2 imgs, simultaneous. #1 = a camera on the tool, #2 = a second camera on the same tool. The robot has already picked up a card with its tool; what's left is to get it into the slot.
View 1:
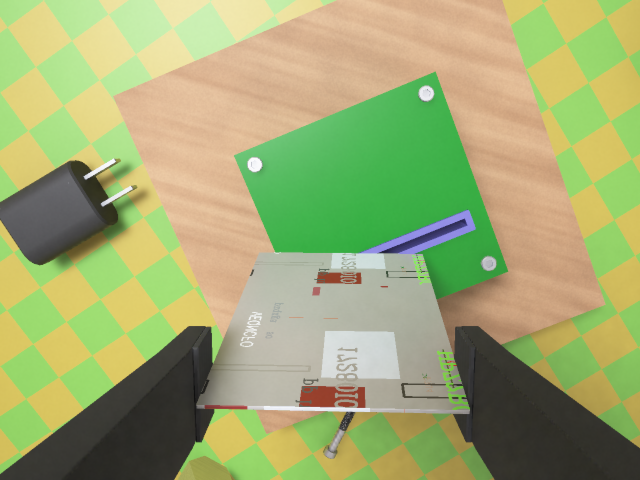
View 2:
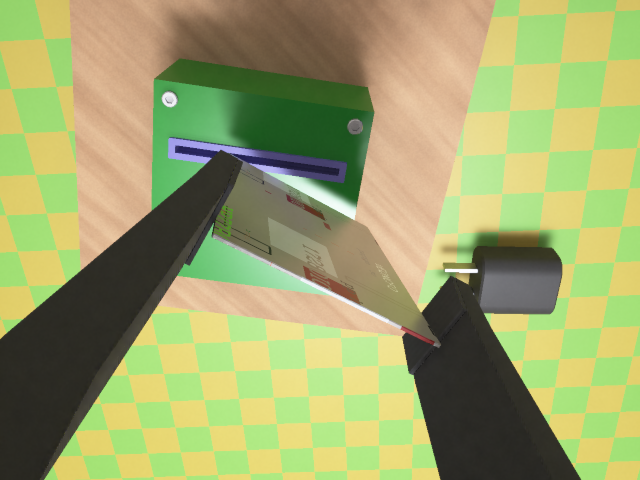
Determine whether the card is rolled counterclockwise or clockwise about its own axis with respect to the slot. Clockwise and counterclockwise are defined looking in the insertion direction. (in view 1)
Clockwise
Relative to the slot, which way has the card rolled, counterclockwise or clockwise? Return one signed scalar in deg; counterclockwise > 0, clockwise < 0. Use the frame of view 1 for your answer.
-22
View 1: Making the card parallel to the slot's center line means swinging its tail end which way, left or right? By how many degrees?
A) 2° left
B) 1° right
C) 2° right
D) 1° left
C
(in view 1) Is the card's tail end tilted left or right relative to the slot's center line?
Left
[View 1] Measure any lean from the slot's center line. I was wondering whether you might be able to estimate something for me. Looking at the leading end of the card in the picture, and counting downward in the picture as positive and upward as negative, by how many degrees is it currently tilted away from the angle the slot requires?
-10°
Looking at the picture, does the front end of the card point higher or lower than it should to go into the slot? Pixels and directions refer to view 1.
higher
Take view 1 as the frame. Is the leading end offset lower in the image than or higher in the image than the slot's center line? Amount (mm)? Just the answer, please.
Higher, 0.5 mm
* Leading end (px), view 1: (340, 254)
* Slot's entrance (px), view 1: (389, 252)
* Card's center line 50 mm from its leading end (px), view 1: (336, 324)
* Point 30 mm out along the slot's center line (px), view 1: (399, 271)
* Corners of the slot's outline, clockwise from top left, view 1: (312, 279), (464, 218), (467, 225), (315, 286)
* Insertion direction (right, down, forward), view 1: [0.00, -0.17, 0.99]
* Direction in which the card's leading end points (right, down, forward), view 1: [0.04, -0.34, 0.94]
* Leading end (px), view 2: (299, 191)
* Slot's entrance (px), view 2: (257, 160)
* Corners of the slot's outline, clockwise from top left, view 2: (175, 145), (339, 168), (338, 176), (175, 152)
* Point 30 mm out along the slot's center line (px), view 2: (247, 194)
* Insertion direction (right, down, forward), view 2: [0.00, -0.45, 0.89]
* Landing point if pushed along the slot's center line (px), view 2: (300, 185)
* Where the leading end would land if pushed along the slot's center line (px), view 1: (340, 251)
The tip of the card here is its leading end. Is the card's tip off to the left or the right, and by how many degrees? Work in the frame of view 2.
The left, 5°
